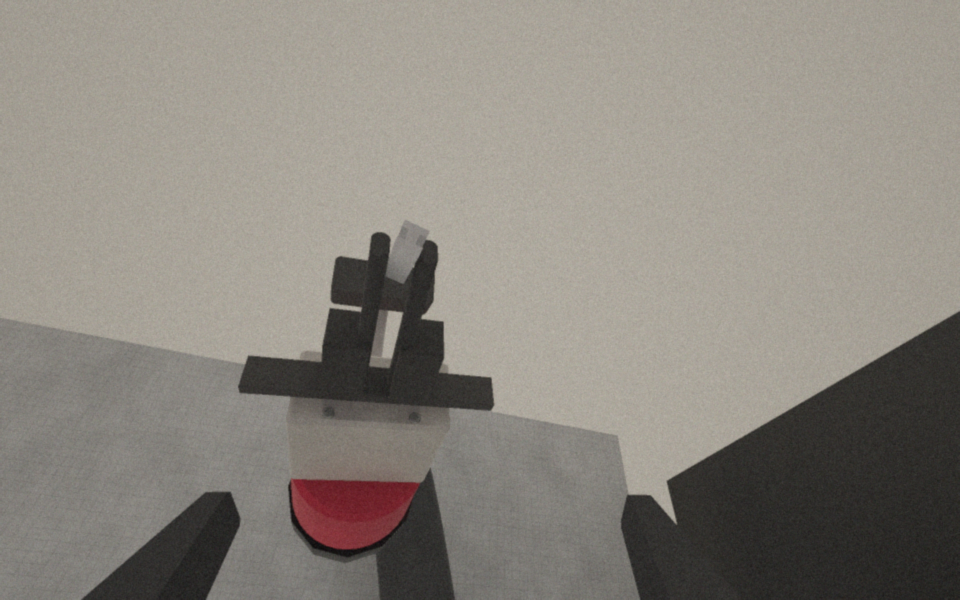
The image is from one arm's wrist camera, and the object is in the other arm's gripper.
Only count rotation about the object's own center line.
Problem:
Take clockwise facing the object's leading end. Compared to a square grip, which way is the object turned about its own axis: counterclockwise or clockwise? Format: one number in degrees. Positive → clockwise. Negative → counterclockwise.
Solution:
16

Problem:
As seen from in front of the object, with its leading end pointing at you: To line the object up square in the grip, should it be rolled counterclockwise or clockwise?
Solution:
counterclockwise

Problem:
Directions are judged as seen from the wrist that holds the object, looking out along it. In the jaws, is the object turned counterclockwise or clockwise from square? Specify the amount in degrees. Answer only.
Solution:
16° counterclockwise

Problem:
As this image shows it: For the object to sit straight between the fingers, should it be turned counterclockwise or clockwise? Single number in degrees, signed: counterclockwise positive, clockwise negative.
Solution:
16
